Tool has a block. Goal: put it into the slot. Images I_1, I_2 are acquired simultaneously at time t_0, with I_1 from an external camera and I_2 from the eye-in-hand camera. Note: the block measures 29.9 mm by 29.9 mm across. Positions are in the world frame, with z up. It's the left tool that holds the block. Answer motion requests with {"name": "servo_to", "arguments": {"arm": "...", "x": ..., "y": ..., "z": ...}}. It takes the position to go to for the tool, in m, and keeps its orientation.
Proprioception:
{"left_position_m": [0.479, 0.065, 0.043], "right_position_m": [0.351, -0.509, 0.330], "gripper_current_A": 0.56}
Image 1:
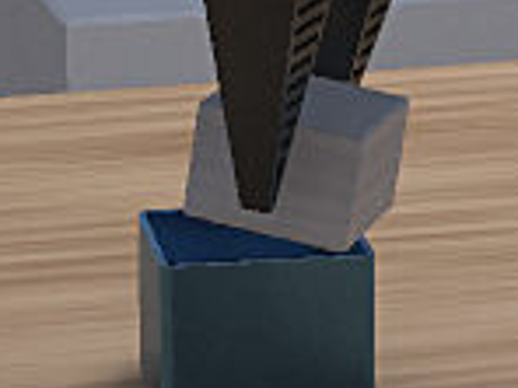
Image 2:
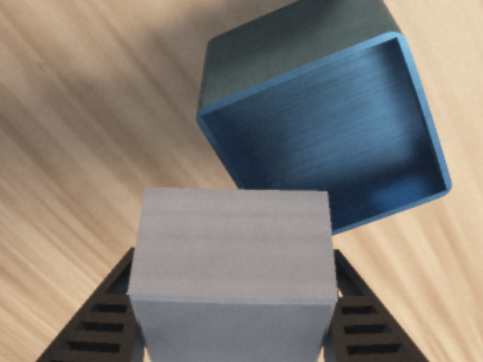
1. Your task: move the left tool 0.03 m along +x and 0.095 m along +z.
{"name": "servo_to", "arguments": {"arm": "left", "x": 0.509, "y": 0.065, "z": 0.138}}
